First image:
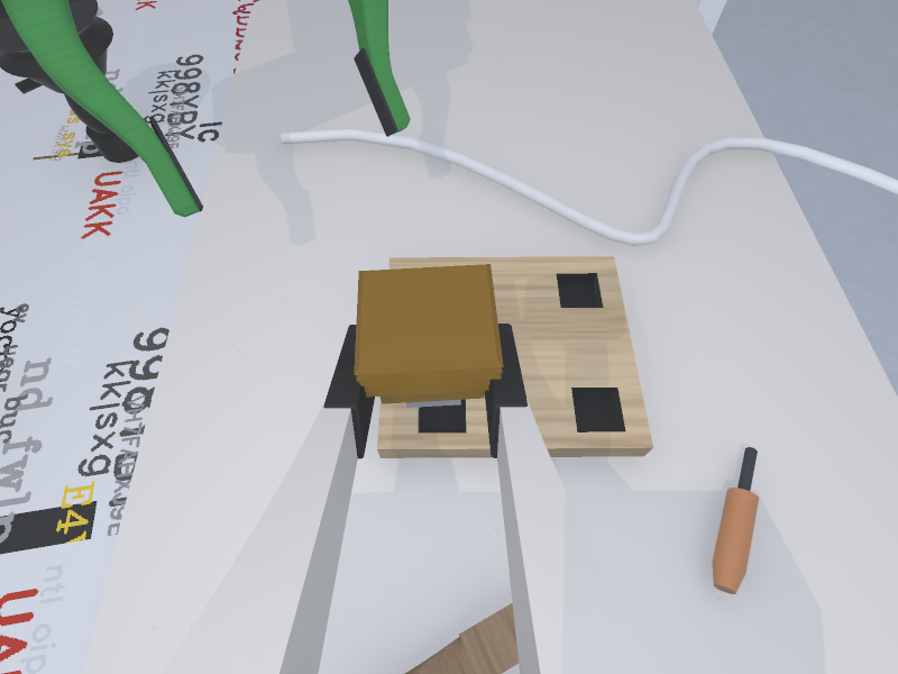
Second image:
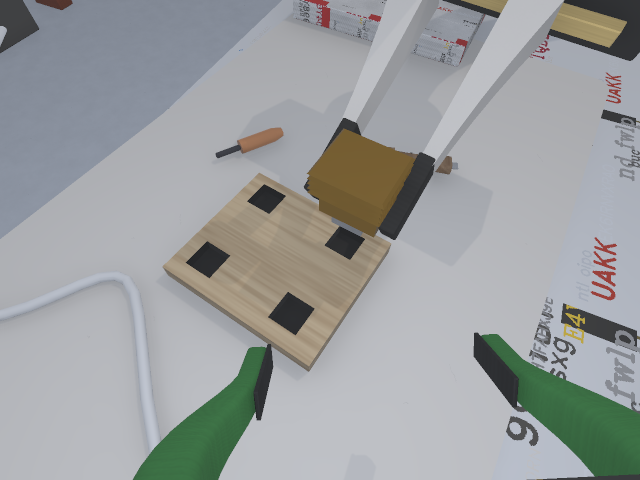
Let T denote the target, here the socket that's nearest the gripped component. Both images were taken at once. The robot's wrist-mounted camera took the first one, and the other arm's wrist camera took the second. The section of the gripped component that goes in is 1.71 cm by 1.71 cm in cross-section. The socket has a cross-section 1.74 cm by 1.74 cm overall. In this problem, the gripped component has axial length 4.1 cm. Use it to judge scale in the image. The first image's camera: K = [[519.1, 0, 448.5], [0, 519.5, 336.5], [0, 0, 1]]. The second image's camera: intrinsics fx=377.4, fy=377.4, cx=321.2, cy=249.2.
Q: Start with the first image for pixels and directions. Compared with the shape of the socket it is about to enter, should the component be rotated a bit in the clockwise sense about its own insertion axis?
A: Yes

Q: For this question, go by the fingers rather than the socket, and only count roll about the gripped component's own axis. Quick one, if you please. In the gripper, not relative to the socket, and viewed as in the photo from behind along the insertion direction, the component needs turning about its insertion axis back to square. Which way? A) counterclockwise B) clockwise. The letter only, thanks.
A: B

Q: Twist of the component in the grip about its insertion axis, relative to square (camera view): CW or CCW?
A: CCW

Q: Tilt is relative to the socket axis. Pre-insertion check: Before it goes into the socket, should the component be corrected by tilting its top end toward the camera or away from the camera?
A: Its top end should be tilted 2° toward the camera.

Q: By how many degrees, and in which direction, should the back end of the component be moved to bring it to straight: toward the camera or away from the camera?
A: 2°, toward the camera

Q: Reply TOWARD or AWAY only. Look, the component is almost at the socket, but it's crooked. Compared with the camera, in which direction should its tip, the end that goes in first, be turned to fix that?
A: AWAY

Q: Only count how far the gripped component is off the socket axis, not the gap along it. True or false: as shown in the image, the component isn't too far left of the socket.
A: False

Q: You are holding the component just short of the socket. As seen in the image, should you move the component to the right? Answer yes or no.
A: Yes

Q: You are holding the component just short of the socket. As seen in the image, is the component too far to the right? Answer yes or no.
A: No
